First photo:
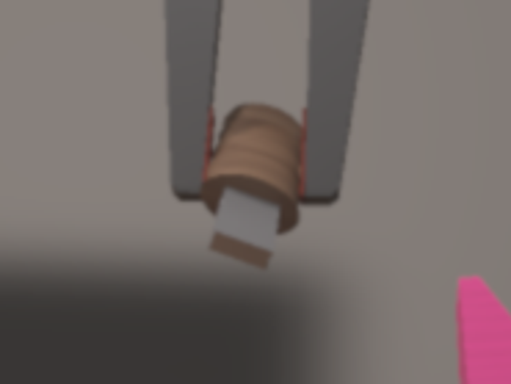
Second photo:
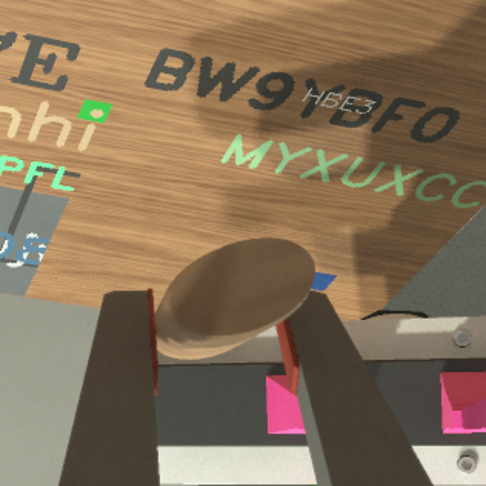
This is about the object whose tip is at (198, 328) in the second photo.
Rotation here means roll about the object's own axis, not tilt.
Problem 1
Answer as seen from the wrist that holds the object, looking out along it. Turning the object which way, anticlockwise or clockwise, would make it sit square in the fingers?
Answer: Clockwise
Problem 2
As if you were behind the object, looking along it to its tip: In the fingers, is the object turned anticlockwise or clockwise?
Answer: Anticlockwise
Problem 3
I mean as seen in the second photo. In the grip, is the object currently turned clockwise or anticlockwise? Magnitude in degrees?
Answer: 20 degrees anticlockwise
